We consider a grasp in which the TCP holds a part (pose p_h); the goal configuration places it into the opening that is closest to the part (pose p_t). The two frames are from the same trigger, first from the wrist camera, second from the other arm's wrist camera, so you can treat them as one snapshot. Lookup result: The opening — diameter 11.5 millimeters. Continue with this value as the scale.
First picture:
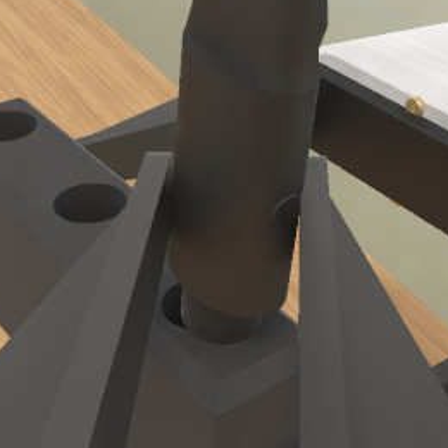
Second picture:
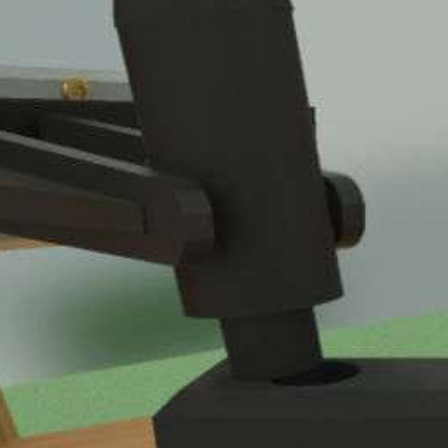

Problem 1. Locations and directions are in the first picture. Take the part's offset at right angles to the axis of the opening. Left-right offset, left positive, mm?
-2.5 mm
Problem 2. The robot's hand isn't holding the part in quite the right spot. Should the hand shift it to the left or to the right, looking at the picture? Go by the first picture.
It should shift it to the left.
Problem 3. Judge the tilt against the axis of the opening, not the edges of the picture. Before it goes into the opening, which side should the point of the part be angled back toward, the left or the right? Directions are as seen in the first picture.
It should be angled back toward the right.
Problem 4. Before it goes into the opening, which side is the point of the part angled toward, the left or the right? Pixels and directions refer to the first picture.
It's angled toward the left.
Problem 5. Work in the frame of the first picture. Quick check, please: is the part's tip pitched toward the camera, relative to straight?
No
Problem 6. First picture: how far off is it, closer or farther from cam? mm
closer, 3.3 mm
